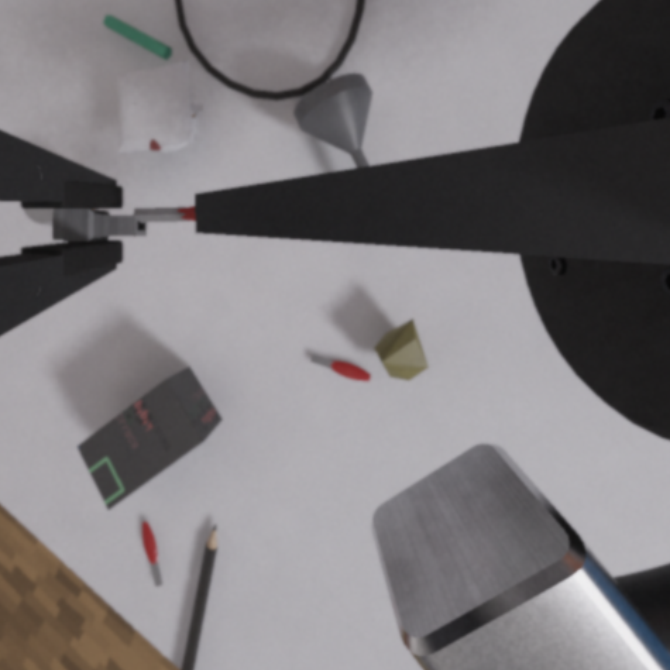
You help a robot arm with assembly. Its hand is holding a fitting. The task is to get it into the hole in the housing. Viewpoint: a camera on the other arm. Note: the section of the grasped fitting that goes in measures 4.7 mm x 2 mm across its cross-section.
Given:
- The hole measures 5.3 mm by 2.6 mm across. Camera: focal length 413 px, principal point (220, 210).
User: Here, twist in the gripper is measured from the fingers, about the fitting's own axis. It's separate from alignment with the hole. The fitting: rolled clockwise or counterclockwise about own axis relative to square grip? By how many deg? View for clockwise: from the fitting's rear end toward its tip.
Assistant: Can't tell exactly from this view: probably between 51.0° clockwise and 14.0° clockwise. A closer look or another angle would help.
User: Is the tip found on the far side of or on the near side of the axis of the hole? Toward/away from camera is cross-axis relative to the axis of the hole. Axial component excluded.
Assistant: near side
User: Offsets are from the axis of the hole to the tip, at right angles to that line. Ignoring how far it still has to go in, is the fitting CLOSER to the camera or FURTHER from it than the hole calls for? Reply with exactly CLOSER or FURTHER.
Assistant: CLOSER
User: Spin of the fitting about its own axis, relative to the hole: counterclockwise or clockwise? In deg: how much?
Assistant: Hard to tell from this view: probably between 34.0° clockwise and 3.0° counterclockwise. A closer look or another angle would help.
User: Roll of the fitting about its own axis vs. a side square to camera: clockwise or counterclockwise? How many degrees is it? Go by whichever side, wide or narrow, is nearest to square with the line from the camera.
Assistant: Can't tell exactly from this view: somewhere between 31.0° clockwise and 5.0° counterclockwise. A closer look or another angle would help.
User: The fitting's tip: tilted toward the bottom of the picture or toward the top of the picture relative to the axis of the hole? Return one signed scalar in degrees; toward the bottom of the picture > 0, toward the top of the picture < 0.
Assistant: 1.9
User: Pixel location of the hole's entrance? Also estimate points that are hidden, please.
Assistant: (141, 226)
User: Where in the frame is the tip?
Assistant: (137, 215)
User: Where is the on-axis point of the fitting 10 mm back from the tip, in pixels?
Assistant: (174, 214)
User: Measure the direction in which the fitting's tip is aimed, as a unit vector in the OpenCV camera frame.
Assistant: [-0.97, 0.03, 0.24]
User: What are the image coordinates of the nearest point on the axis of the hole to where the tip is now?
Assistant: (147, 226)
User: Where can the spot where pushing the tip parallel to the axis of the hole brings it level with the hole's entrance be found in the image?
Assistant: (130, 215)
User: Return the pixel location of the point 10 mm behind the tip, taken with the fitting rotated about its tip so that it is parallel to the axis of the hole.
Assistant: (174, 215)
